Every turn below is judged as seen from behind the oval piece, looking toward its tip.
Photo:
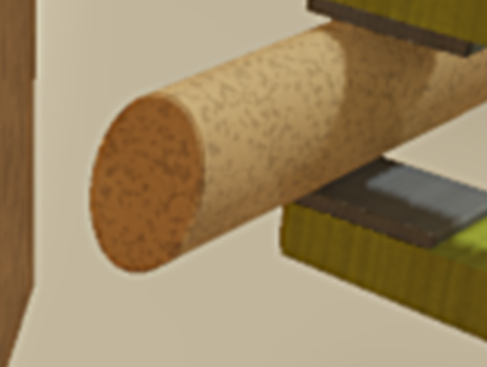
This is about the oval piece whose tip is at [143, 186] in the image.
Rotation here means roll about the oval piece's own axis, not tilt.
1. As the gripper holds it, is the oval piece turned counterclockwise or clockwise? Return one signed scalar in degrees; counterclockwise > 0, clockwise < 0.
+14
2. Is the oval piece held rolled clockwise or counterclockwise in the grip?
Counterclockwise
